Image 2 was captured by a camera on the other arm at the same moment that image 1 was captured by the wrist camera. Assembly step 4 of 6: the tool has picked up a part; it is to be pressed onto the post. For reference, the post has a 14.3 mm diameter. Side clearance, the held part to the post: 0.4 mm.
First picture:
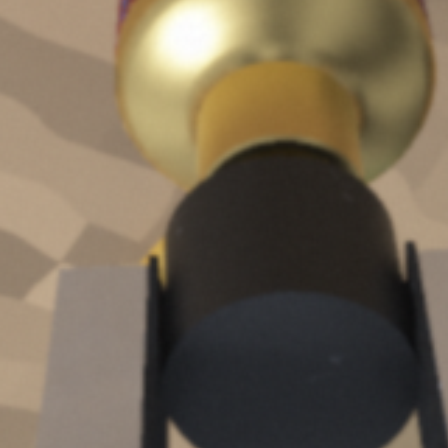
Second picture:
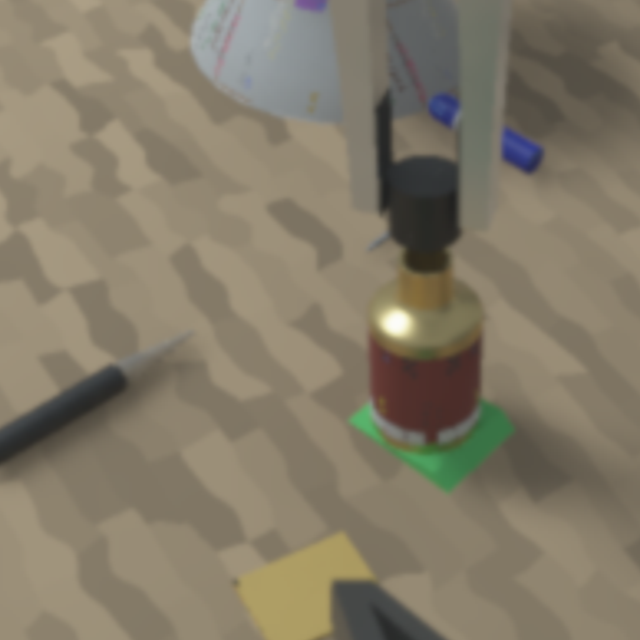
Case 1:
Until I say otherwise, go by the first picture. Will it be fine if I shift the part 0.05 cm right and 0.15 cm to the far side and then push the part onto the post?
Yes. It's already straight, so go ahead.

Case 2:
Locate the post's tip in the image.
(282, 203)

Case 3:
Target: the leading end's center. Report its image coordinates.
(278, 246)

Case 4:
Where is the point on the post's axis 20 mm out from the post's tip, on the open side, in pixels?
(293, 375)

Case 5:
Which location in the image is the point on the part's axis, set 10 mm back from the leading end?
(285, 331)

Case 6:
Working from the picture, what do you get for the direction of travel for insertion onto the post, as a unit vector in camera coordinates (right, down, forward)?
[0.06, -0.58, 0.81]

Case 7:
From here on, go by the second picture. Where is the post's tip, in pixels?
(425, 257)

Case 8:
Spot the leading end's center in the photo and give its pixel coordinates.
(425, 230)

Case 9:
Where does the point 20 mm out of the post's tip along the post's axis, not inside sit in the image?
(424, 191)

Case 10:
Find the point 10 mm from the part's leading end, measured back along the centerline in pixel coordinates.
(425, 196)

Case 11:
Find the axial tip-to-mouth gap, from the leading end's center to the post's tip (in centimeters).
0.72

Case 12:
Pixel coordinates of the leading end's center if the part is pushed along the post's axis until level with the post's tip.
(425, 253)

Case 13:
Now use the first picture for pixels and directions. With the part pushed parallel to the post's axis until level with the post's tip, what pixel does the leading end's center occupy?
(275, 190)
